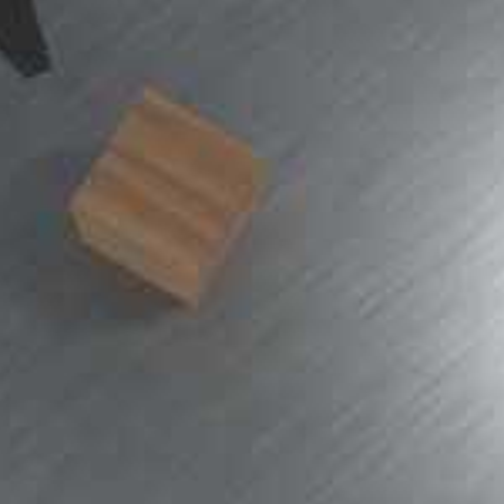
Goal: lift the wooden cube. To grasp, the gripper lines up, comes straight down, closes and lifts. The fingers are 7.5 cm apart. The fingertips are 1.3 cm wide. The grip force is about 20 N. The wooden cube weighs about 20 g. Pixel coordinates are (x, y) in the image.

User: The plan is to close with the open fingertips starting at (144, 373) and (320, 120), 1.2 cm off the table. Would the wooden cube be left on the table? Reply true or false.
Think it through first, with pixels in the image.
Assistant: Way in: clear.
The fingers overlap it by 2.0 cm from their tips.
Width at the pads: 3.1 cm
Once gripped, the pads press on it head-on.
Weight: about 20 g
Center of mass: (170, 201), 1.5 cm horizontally from the middle of where it's gripped
The pads can hold that.
Answer: false
